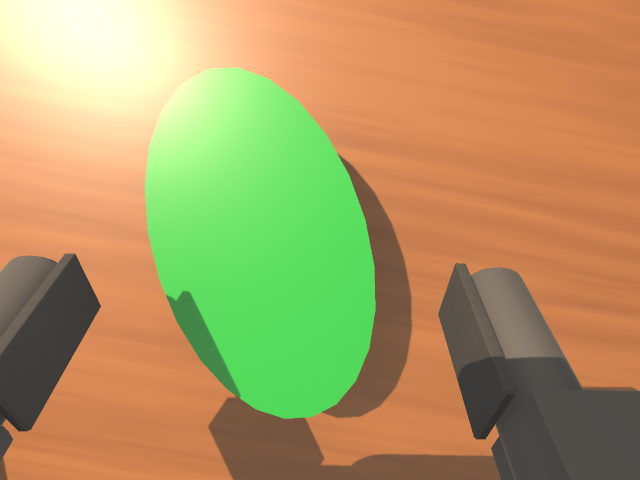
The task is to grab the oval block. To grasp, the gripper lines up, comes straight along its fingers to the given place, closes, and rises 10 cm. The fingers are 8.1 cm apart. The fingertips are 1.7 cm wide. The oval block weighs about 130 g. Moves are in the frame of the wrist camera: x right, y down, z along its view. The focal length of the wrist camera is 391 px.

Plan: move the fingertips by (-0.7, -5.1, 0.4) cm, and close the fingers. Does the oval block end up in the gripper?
No

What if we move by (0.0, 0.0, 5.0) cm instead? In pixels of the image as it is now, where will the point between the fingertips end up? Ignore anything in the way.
(287, 268)

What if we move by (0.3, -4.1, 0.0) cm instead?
(283, 105)

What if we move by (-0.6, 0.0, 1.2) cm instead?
(251, 279)

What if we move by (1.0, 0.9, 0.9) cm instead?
(313, 317)

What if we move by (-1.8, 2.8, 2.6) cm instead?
(218, 368)

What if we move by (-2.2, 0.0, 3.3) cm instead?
(213, 272)

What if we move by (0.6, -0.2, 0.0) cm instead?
(295, 276)
